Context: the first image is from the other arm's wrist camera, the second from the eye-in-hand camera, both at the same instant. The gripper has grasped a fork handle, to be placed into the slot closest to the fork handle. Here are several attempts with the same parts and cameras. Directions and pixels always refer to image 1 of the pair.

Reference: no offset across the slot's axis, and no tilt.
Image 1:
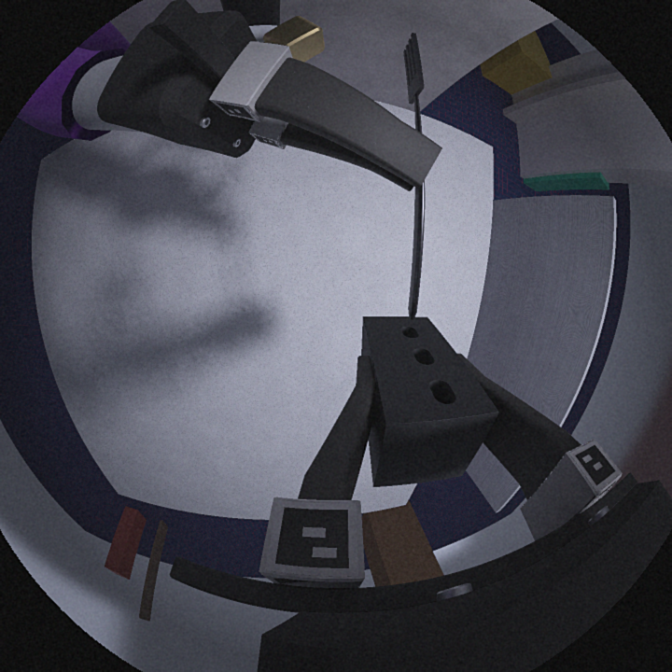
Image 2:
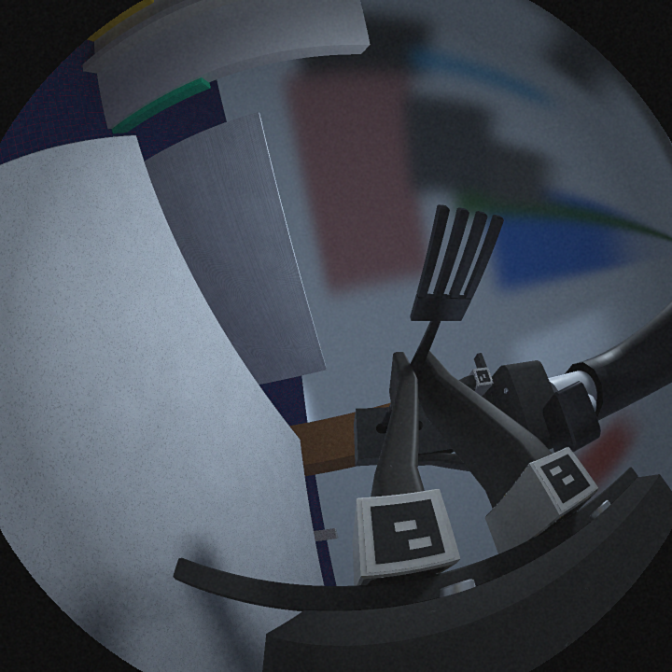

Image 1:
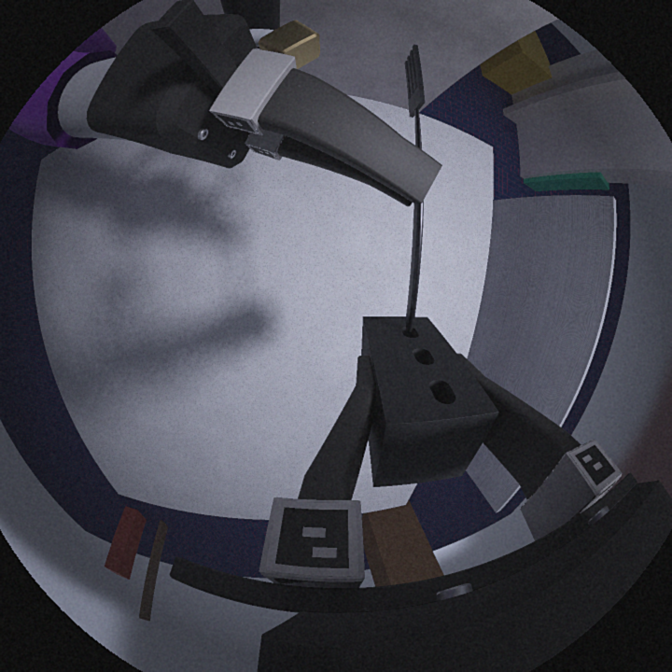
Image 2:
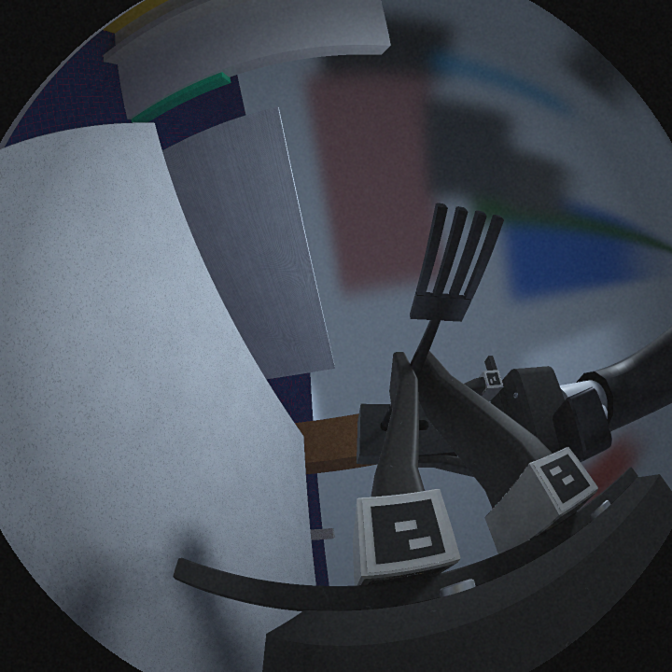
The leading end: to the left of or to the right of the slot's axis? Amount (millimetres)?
left, 0.6 mm
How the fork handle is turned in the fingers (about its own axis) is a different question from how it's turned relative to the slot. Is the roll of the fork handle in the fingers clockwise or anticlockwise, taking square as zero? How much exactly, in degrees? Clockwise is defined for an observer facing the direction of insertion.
clockwise, 4 deg
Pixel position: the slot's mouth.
[409, 332]
